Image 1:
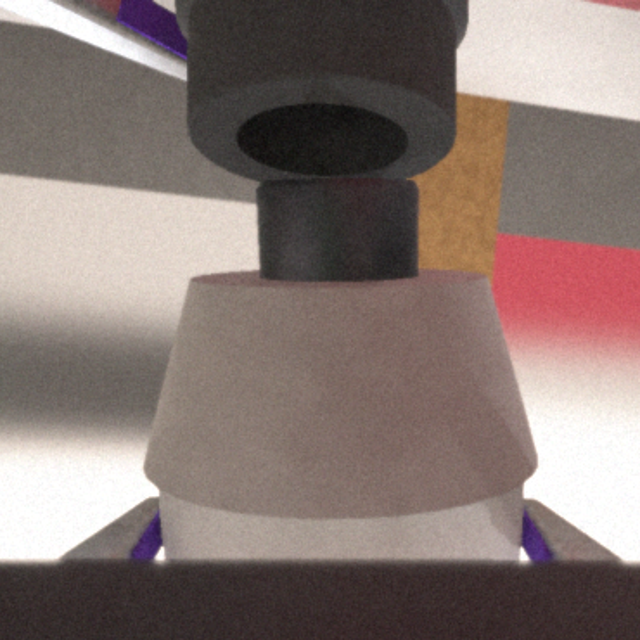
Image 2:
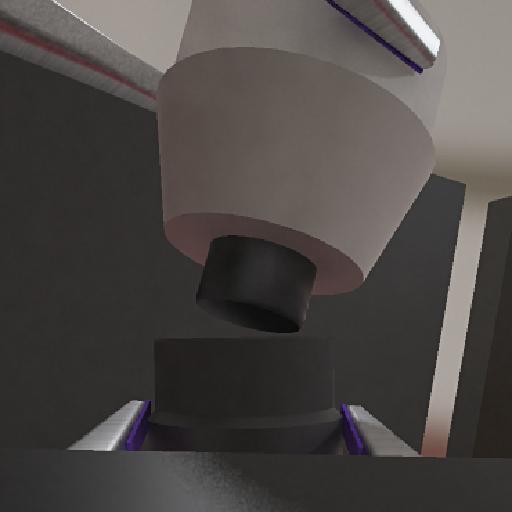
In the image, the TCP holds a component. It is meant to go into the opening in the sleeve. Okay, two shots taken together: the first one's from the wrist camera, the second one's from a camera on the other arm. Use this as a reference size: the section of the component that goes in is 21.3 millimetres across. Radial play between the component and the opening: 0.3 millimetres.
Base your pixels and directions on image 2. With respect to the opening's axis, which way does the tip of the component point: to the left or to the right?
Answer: left
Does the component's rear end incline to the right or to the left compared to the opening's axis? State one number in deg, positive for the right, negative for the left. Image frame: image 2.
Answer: 15
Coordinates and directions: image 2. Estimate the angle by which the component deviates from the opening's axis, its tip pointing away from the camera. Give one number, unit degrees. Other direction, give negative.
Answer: -11
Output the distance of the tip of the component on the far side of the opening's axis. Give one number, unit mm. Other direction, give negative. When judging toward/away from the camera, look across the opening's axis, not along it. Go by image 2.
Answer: 2.8
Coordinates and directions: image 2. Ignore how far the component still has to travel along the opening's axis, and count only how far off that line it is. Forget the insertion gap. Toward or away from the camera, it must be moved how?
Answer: Toward the camera
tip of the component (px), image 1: (337, 181)
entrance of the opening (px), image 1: (322, 143)
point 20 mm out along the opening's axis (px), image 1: (322, 299)
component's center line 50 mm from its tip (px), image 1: (343, 538)
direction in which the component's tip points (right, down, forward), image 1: [-0.01, -0.95, -0.32]
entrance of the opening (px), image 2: (244, 337)
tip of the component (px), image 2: (248, 317)
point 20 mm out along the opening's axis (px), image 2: (242, 230)
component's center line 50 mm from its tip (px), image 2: (309, 80)
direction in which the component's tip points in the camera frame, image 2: [-0.24, 0.96, -0.11]
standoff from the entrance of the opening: 4.0 mm
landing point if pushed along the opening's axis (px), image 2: (248, 338)
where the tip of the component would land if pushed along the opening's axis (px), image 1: (337, 150)
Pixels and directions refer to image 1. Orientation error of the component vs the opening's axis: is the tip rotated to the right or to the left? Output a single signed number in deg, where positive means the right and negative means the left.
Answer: -1
